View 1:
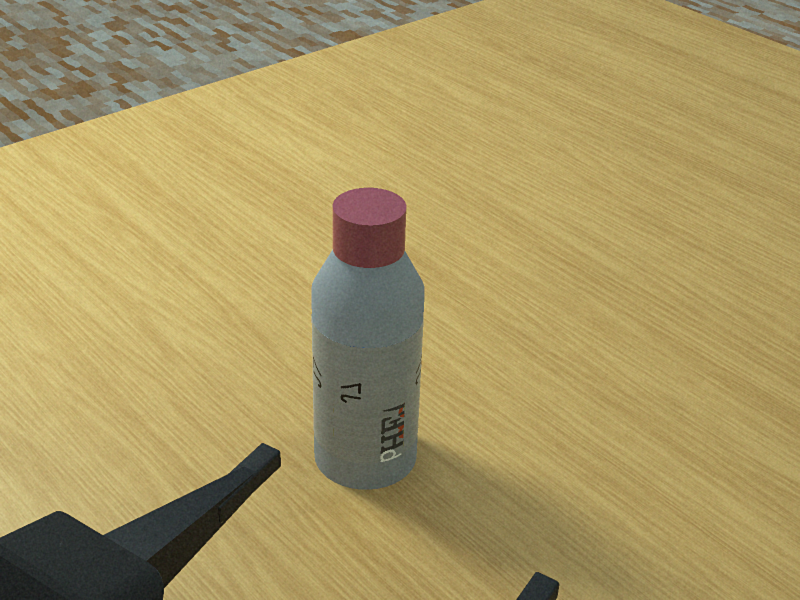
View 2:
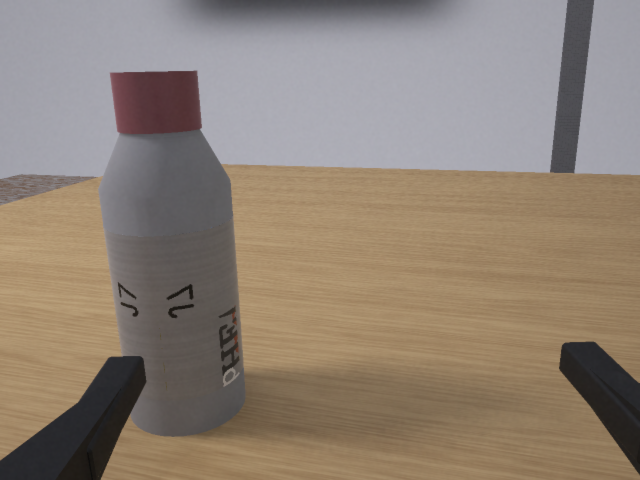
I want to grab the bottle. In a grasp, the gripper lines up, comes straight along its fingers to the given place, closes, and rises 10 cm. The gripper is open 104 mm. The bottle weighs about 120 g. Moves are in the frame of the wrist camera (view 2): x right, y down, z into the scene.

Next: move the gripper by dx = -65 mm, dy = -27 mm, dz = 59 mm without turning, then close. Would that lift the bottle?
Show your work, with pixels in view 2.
Open fingertips: [16, 255] and [308, 246]
Their height above the table: 65 mm
Way in: clear.
The fingers overlap it by 18 mm from their tips.
Width at the pads: 43 mm
Once gripped, the pads press on it about 10° from head-on.
Weight: about 120 g
Center of mass: [175, 272]
The pads can hold that.
Answer: Yes
